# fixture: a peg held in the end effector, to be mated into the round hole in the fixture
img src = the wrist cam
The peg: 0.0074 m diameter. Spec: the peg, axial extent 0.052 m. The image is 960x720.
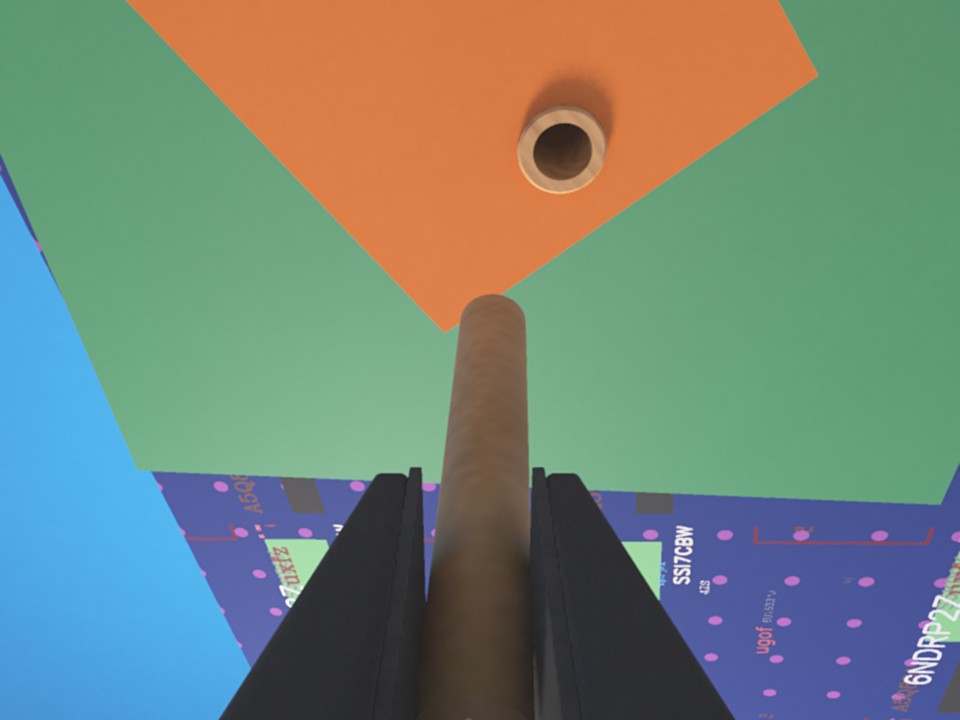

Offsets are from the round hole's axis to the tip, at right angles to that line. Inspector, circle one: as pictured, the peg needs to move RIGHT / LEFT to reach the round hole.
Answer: Right

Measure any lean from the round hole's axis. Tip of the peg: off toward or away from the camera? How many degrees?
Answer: Away, 3.0°

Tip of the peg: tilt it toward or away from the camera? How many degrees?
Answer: Toward, 3.0°

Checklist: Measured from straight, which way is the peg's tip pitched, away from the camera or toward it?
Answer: The tip is pitched 3.0° away from the camera.

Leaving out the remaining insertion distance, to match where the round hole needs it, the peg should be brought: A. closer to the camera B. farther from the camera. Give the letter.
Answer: A

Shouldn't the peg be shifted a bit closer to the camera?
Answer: Yes

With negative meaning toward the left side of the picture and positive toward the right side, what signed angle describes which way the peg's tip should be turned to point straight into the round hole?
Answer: -2.9°
